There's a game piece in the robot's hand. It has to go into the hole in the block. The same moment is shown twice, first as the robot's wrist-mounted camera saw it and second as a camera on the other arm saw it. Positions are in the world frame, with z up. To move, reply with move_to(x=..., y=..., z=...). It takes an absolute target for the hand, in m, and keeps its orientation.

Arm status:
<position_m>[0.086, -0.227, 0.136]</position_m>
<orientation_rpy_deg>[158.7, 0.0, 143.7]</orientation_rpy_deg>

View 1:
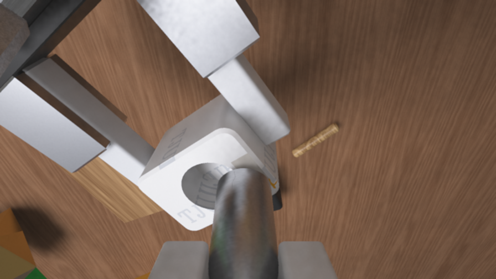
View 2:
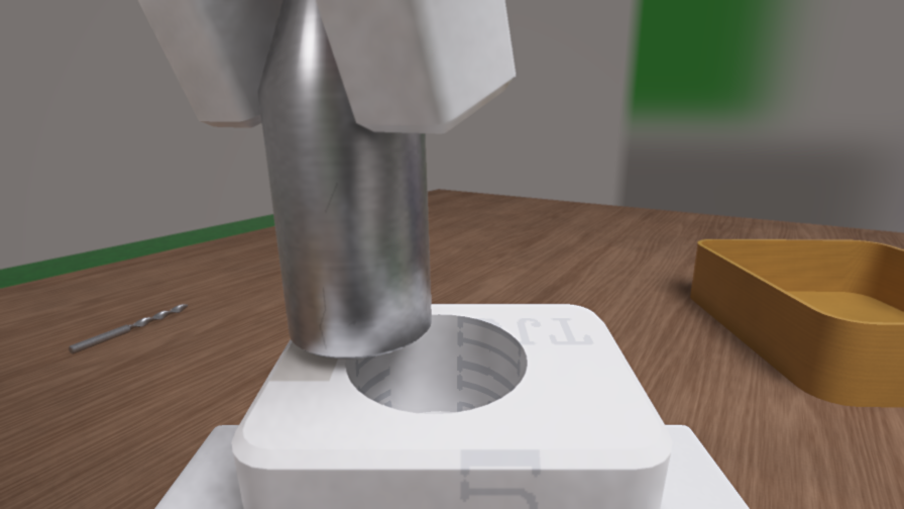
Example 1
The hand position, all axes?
[0.086, -0.227, 0.136]
